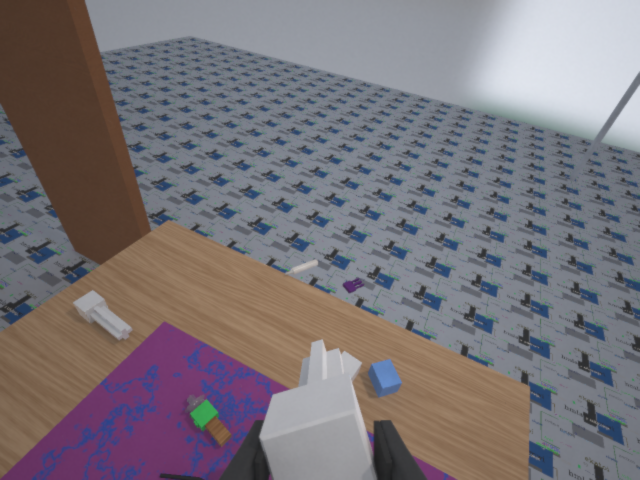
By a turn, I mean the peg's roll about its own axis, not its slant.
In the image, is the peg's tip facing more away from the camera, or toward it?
Away
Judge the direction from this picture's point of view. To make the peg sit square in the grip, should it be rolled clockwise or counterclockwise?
Clockwise
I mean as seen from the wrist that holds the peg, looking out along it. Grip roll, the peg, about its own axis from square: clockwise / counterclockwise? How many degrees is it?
Counterclockwise, 17°
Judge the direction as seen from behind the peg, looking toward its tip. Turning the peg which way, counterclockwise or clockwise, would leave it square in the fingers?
Clockwise
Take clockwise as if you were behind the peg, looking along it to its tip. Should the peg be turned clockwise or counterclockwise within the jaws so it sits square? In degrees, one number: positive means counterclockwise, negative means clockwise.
-17
